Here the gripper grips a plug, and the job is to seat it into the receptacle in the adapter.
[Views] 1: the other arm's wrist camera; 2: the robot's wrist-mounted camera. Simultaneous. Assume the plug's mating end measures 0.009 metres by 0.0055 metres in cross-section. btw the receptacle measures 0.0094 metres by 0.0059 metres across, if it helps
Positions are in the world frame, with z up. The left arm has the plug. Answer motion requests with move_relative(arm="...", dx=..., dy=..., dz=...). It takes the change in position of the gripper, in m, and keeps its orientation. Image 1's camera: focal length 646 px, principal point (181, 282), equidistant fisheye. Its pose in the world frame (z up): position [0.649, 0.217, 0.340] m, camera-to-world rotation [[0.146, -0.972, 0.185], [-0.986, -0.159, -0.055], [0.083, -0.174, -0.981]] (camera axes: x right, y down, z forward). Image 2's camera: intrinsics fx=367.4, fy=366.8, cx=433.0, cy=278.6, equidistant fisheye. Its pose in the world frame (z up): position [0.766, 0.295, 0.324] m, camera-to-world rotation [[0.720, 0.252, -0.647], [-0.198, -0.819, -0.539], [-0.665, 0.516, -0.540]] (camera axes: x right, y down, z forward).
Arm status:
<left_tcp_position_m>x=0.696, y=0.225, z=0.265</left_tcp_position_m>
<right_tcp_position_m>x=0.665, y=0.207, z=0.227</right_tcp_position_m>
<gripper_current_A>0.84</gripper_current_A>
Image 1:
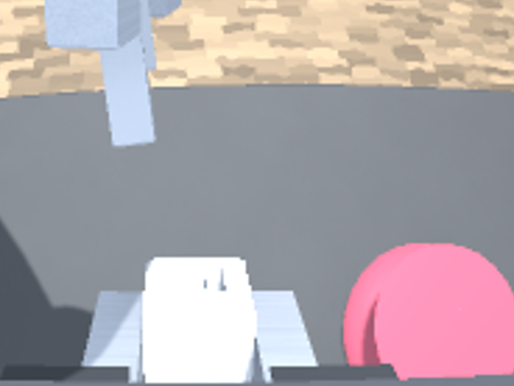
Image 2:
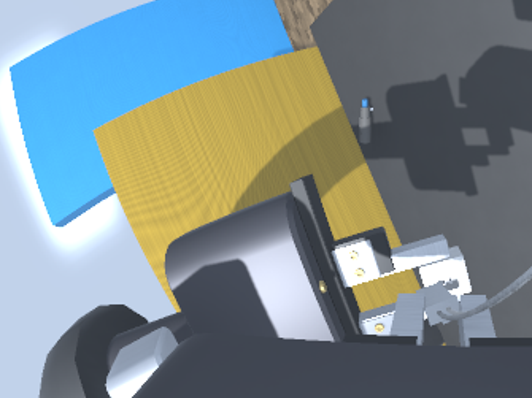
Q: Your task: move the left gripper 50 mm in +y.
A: move_relative(arm="left", dx=0.000, dy=0.050, dz=0.000)
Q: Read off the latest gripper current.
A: 0.84 A
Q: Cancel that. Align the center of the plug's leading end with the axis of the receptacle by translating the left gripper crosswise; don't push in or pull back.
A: move_relative(arm="left", dx=0.007, dy=-0.010, dz=-0.005)
